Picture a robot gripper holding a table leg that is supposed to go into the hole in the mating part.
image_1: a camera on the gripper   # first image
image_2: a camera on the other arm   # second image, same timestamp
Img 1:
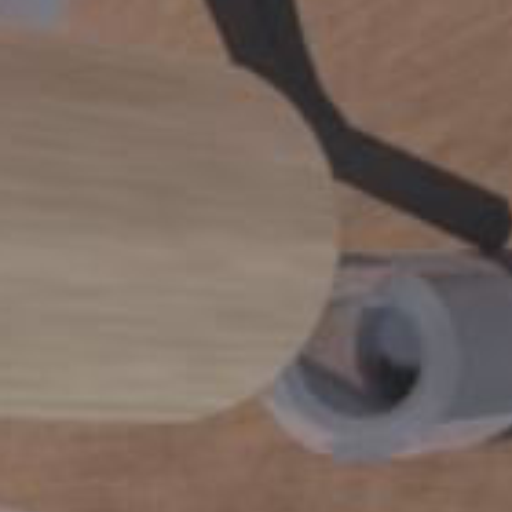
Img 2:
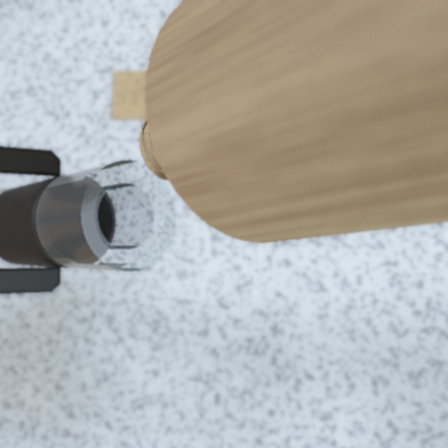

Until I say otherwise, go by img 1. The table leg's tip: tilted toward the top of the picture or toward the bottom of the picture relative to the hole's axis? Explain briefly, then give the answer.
Tip at (263, 250)
30 mm back along its center line: (51, 226)
If it were straight, that would be at (49, 253)
The difference has a component of 27.4 px toward the top of the picture
At about 13.98 px/mm, that's 27.4 / 13.98 = 2.0 mm
Its rear end leans asin(2.0 / 30) = 4° that way, so its tip points toward the bottom of the picture
Answer: down

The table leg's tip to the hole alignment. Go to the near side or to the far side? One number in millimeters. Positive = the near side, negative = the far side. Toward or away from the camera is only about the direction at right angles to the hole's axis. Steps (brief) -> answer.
Img 1: tip at (263, 250), hole at (351, 356)
Img 2: tip at (169, 145), hole at (130, 215)
Let g be the gap along the axis, d the offset away from img 1's camera, and s the offset downward in img 1
s ≈ -9.2 mm
In img 1 it looks 5.5 mm out along the axis: 0.44 g + 0.9 d + 0.05 s = 5.5
In img 2 it looks 5.8 mm out along the axis: 0.55 g - 0.76 d + 0.35 s = 5.8
Solving: g = 15.2 mm, d = -0.8 mm
Answer: -0.8

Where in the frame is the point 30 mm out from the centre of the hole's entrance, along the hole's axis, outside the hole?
(162, 372)

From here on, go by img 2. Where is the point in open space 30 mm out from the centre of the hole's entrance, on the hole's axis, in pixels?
(277, 201)

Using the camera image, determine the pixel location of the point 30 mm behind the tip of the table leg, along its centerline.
(374, 68)

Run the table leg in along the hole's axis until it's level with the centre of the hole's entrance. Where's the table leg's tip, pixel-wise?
(108, 161)

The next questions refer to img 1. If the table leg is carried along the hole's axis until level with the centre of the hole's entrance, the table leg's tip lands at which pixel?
(354, 248)
